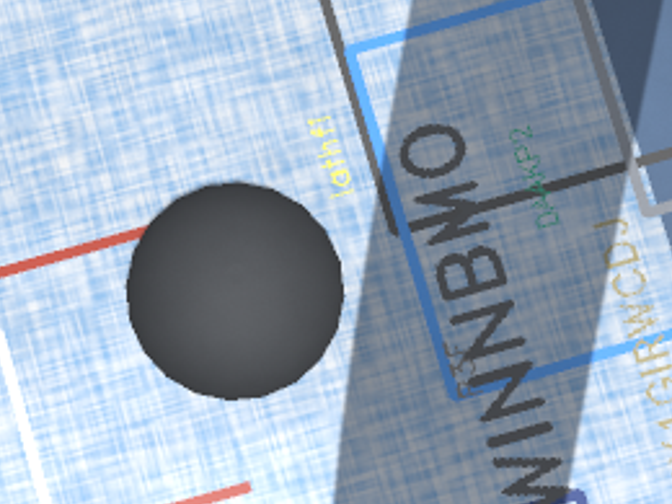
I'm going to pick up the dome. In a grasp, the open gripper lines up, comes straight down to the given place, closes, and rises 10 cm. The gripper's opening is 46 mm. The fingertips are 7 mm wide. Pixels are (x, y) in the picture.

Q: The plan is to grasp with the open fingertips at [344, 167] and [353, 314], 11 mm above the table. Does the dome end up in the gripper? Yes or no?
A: No
